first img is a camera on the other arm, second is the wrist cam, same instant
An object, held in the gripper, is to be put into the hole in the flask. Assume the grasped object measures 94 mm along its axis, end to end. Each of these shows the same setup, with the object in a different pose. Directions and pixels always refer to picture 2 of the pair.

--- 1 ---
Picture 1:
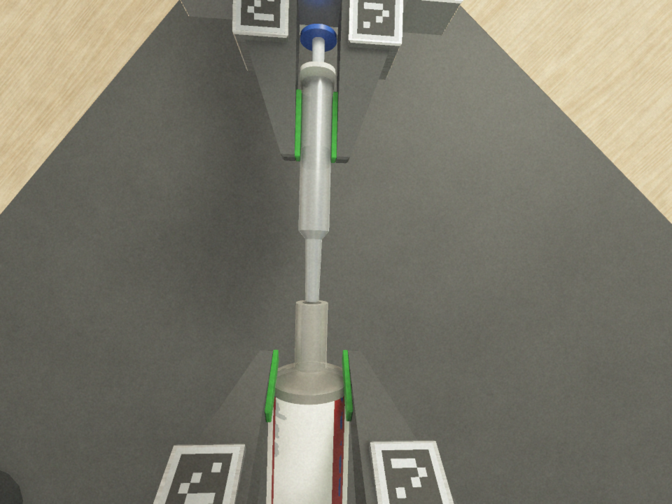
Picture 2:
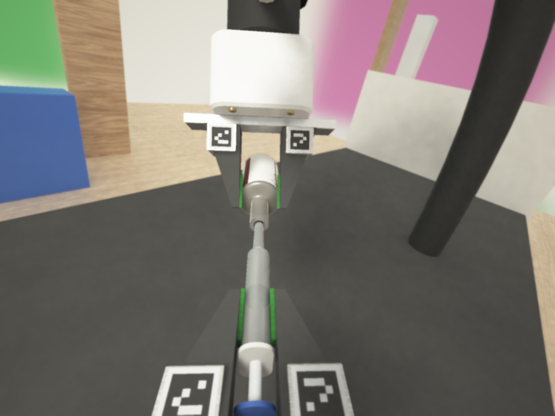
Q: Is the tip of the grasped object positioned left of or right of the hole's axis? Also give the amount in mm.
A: 0.0 mm
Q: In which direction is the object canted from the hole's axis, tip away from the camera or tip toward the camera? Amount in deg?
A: 0 degrees
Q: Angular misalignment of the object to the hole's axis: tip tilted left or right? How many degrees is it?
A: 0 degrees
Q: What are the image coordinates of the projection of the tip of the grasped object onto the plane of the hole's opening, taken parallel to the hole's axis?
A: [259, 224]

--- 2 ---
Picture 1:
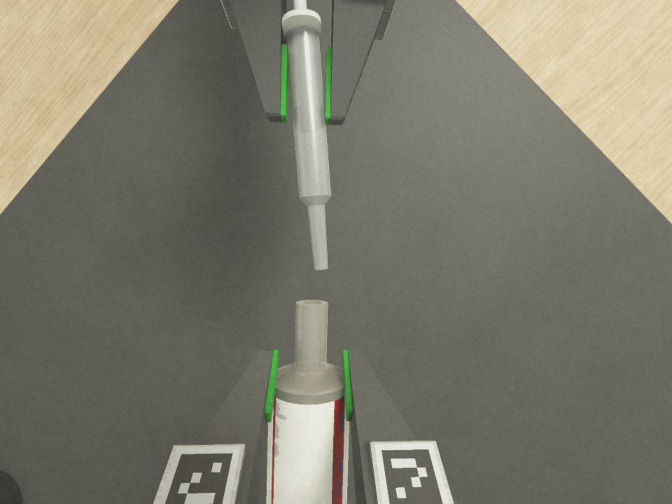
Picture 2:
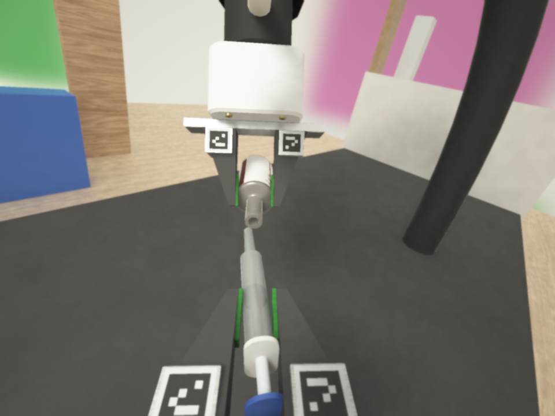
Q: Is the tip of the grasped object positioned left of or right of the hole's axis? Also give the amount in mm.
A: left, 3.0 mm
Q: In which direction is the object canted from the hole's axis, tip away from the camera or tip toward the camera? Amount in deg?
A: away, 5 degrees
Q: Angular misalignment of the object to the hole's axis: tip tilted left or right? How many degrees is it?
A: left, 6 degrees
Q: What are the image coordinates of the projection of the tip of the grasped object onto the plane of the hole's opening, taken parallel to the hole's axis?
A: [249, 218]

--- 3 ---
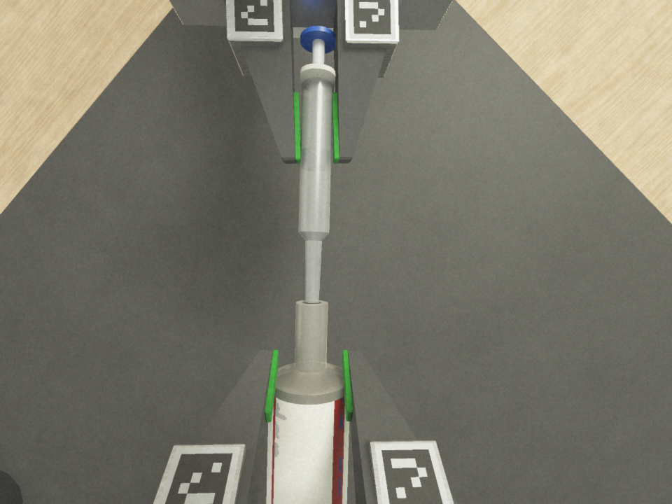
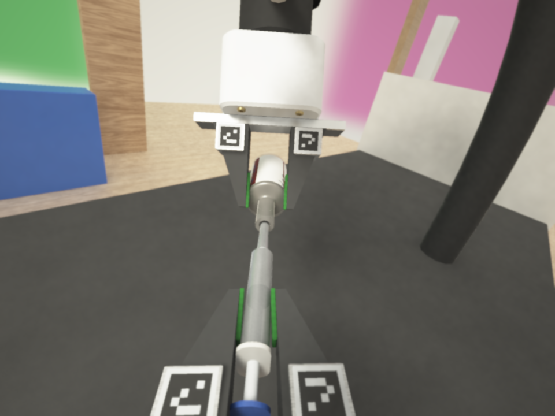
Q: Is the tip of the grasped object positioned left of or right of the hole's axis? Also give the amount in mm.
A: 0.0 mm
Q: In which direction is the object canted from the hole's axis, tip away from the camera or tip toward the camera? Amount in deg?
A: 0 degrees
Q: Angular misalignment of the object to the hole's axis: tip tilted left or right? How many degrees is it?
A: 0 degrees
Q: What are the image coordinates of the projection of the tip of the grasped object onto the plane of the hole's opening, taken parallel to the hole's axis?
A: [264, 225]

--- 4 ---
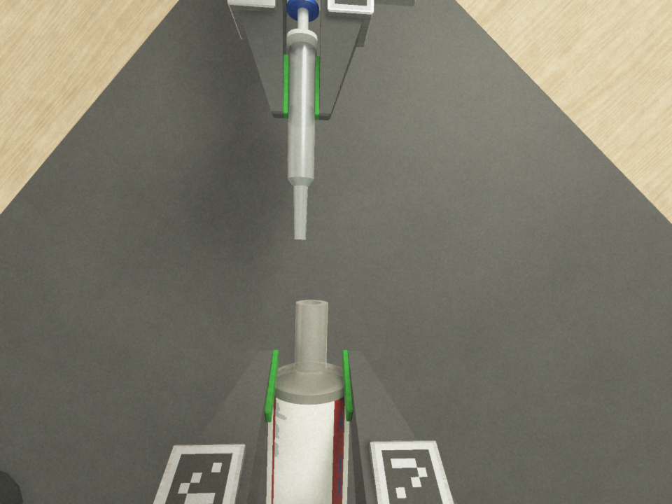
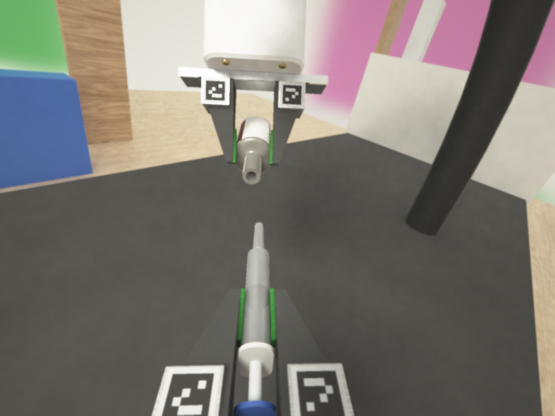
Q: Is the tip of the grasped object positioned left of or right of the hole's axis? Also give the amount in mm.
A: right, 6.6 mm
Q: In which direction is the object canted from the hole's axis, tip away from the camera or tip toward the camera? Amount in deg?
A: away, 2 degrees
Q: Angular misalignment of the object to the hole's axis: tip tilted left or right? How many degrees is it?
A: 0 degrees
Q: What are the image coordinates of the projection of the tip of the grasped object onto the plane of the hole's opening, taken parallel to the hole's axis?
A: [259, 203]

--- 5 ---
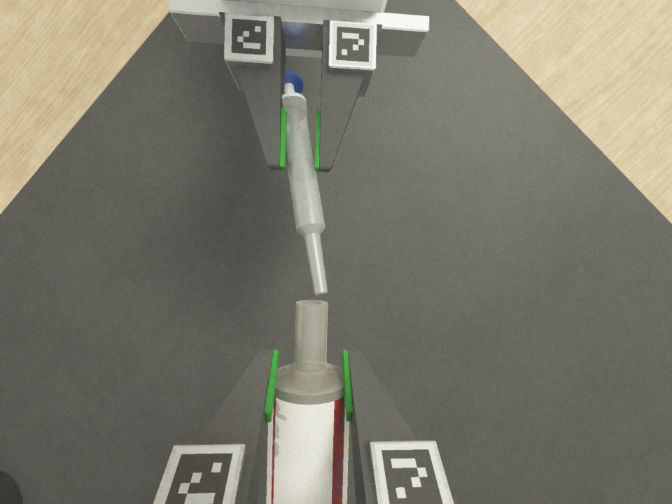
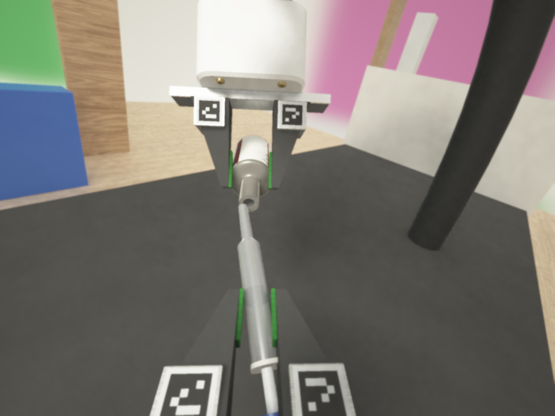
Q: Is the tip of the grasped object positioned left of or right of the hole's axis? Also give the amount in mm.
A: left, 3.2 mm
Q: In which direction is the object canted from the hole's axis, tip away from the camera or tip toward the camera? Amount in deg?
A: toward, 17 degrees
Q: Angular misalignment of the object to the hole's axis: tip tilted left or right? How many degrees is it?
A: left, 11 degrees
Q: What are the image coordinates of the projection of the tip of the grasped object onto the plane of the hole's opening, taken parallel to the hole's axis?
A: [243, 203]

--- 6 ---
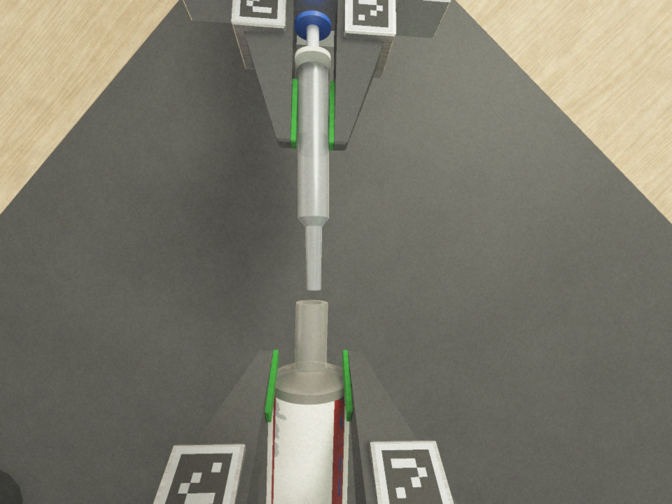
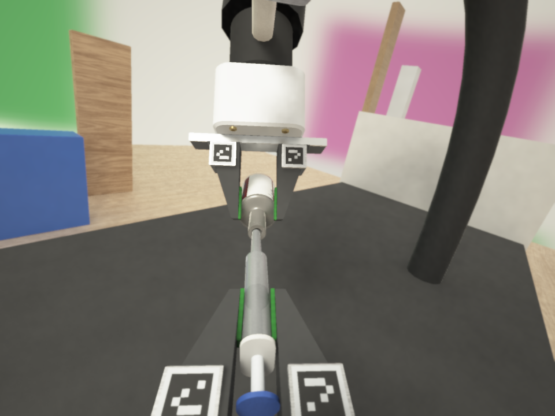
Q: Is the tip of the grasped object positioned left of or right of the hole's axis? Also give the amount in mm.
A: left, 0.6 mm
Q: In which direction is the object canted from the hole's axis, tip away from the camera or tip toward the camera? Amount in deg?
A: toward, 2 degrees
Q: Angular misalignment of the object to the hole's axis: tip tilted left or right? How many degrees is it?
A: left, 2 degrees
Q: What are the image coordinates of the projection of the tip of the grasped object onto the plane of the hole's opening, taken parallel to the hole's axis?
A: [256, 228]
